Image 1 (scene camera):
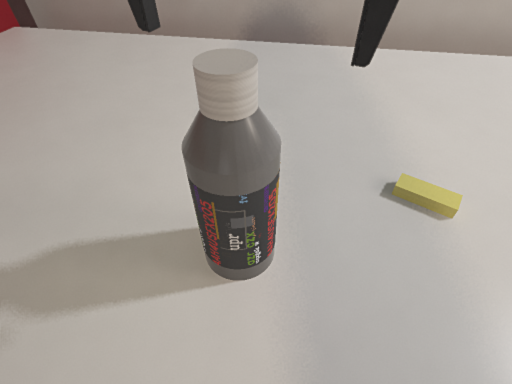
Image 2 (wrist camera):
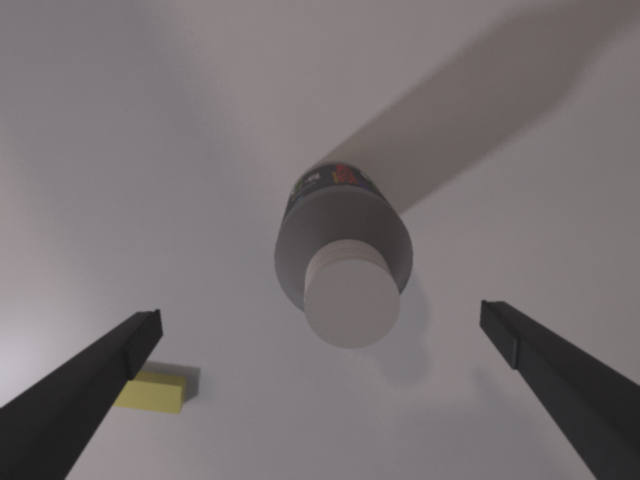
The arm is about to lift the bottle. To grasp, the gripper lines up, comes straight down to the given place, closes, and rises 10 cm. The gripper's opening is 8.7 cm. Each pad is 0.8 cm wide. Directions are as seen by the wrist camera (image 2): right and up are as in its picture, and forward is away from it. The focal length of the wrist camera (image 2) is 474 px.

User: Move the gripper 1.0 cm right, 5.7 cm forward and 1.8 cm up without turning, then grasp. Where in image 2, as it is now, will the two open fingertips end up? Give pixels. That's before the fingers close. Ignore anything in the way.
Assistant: (234, 251) and (455, 244)

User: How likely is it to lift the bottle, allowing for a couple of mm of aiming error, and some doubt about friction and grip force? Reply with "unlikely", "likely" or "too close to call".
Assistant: likely

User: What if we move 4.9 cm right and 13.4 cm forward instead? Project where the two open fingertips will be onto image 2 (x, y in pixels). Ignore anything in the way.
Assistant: (331, 280) and (487, 275)

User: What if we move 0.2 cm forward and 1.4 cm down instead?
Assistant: (164, 372) and (477, 363)

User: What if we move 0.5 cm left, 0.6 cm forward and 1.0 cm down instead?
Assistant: (151, 354) and (455, 345)
